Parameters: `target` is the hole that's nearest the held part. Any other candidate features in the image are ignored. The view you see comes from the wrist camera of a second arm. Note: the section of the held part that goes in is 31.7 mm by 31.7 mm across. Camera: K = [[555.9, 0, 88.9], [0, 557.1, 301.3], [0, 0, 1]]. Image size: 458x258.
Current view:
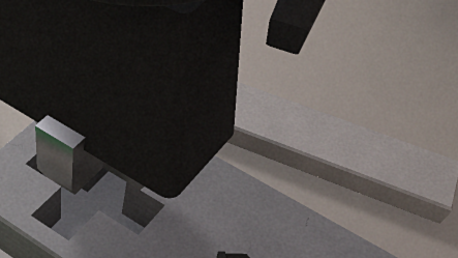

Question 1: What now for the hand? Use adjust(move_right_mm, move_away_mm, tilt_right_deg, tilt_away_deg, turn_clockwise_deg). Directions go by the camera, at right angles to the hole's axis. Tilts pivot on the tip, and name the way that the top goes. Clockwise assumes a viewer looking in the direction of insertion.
adjust(-0.5, -0.6, 0, 0, 0)
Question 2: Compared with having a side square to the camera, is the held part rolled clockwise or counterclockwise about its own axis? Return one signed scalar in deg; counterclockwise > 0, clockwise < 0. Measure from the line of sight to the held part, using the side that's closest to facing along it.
-33
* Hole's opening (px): (94, 184)
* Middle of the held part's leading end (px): (99, 148)
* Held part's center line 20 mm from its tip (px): (105, 72)
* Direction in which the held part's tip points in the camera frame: [-0.05, 0.49, 0.87]
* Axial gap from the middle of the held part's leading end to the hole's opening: 11 mm
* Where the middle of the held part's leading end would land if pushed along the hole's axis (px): (96, 182)
